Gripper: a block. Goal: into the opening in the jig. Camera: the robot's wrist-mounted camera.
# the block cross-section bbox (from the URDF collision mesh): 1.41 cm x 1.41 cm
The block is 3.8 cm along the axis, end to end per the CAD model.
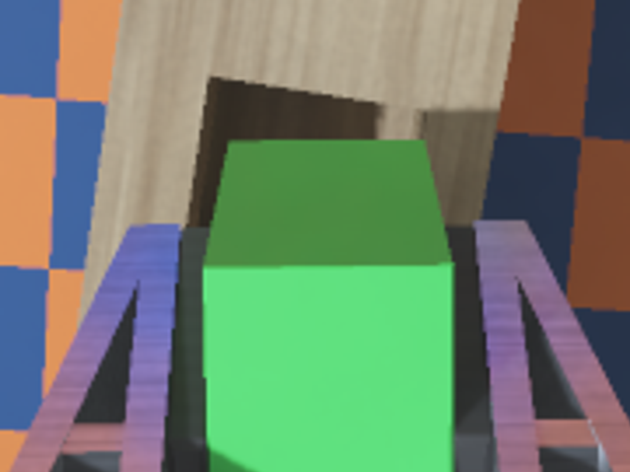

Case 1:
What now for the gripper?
Turn the block 9.6 deg clockwise, as seen from its tail end. Shift the block 2.3 mm left. Then guide it straight in.
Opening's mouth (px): (301, 200)
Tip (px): (327, 234)
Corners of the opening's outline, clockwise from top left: (208, 75), (428, 110), (392, 322), (176, 288)
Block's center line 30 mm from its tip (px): (328, 347)
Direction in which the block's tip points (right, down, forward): [-0.01, -0.22, 0.97]
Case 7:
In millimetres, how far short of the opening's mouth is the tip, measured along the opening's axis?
Can't tell exactly from nearly end-on: about 0 to 18 mm. A side view would help.
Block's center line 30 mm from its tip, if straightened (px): (318, 346)
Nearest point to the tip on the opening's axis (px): (296, 236)
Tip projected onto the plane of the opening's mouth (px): (330, 198)
